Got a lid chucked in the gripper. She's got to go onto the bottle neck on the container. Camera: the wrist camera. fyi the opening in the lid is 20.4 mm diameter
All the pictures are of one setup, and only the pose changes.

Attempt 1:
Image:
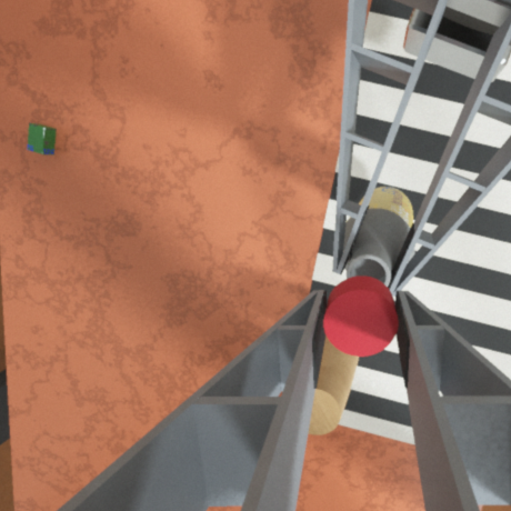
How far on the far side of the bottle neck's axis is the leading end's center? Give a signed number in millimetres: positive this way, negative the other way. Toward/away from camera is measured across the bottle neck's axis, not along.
3.0

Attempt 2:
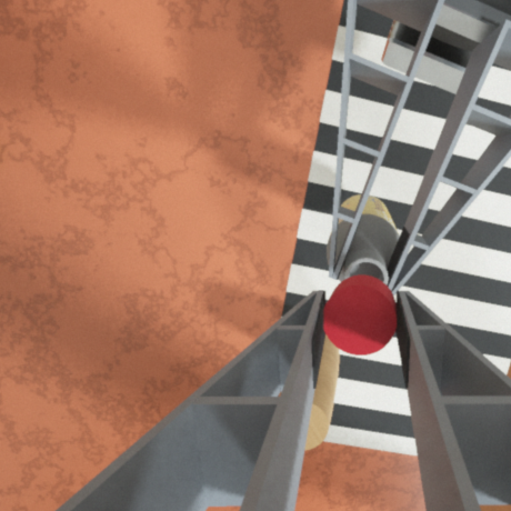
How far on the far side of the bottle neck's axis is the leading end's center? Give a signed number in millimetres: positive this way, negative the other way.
1.9

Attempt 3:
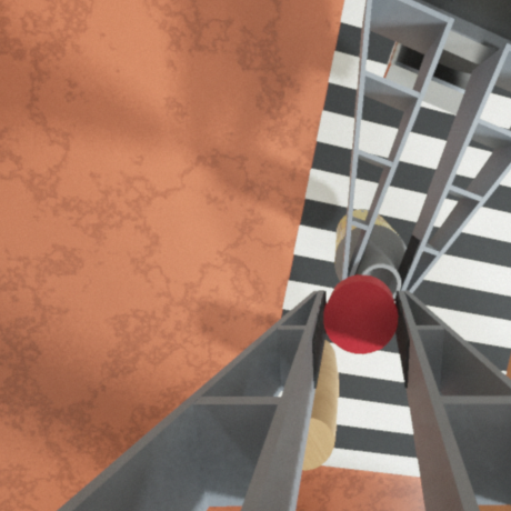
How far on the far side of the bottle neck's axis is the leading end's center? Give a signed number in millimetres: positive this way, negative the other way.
-2.4

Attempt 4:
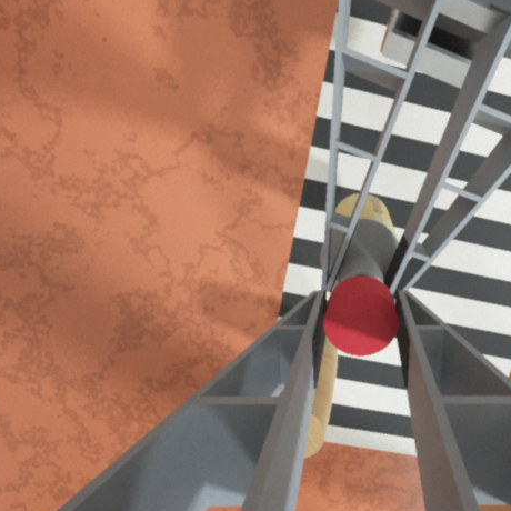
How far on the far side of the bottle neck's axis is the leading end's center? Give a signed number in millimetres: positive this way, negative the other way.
0.0
